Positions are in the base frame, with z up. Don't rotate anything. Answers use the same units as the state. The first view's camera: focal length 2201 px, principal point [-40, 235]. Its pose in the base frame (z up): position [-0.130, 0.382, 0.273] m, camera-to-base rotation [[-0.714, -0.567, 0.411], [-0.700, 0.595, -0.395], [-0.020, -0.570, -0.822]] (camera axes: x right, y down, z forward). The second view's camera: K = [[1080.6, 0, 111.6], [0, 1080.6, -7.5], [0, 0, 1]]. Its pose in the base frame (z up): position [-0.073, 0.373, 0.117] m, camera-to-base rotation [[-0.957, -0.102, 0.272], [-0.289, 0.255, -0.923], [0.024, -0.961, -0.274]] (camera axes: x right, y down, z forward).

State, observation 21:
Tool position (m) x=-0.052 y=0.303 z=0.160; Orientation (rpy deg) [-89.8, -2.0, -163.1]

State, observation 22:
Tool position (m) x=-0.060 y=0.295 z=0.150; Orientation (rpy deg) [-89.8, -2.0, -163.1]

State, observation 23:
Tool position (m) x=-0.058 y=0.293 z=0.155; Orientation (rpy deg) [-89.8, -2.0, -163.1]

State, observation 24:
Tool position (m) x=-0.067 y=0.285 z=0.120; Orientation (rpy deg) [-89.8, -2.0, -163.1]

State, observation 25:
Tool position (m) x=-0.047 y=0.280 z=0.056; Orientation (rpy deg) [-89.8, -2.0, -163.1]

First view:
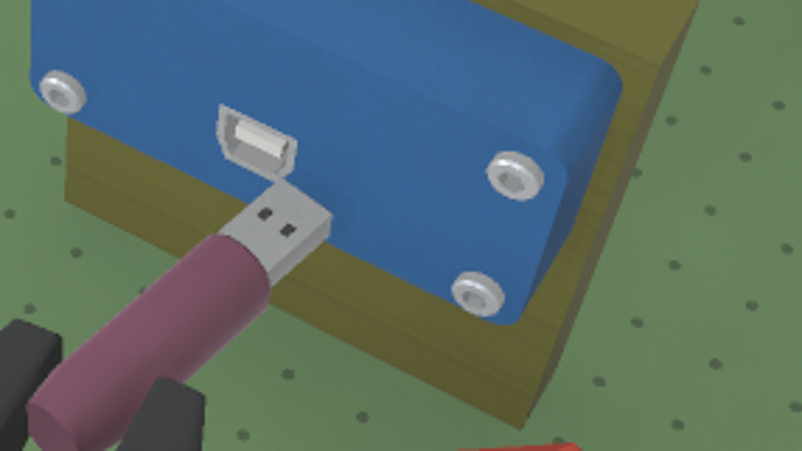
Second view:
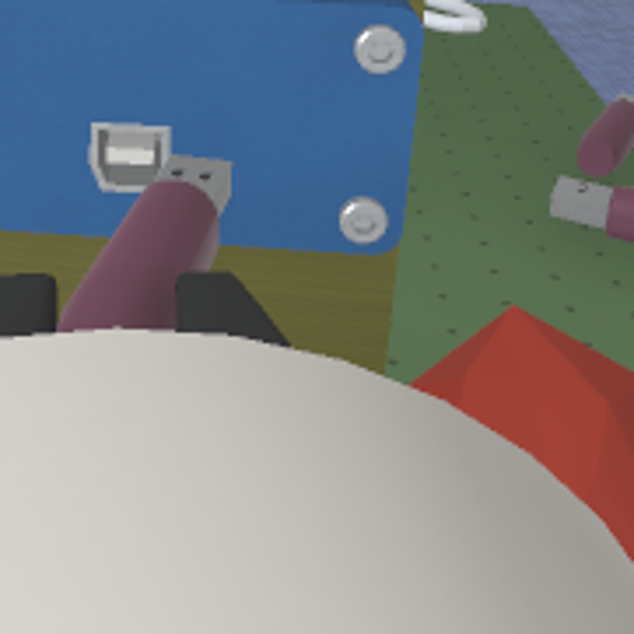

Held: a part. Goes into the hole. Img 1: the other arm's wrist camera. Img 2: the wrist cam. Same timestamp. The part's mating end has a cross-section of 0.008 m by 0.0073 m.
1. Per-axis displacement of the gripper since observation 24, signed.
x=0.020 y=-0.005 z=-0.064
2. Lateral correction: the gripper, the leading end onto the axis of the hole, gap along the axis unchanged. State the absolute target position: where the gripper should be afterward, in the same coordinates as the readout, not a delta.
x=-0.037 y=0.282 z=0.056
